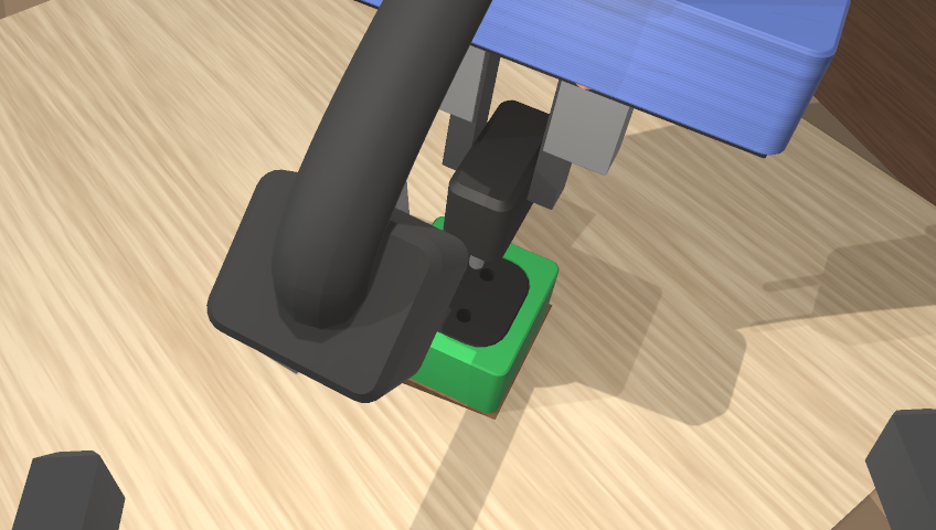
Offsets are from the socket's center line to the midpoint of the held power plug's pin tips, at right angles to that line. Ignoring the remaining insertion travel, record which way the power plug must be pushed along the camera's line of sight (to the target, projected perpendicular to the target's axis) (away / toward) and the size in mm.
Away, 4.0 mm
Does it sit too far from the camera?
No.
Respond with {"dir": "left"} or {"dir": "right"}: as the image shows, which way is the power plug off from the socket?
{"dir": "right"}
